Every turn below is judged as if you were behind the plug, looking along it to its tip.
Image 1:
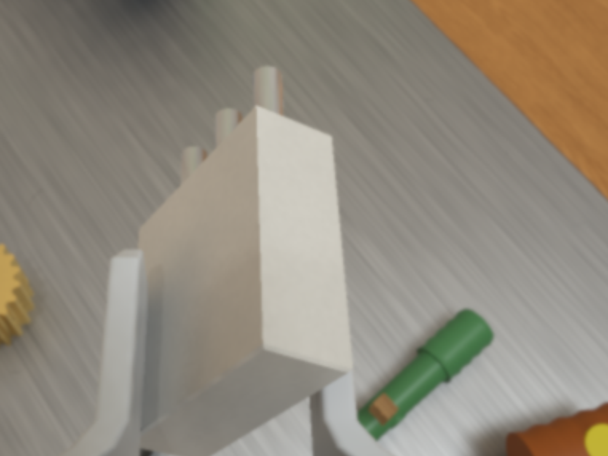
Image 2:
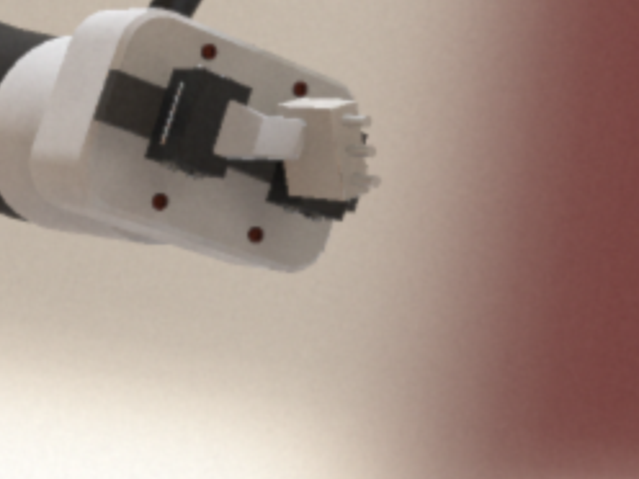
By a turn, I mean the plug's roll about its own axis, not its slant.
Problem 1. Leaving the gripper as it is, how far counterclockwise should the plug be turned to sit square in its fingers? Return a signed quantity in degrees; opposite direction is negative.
+31.2

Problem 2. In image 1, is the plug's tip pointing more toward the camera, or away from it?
Away

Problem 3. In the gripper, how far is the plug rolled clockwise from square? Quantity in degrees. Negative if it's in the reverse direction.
+31.2
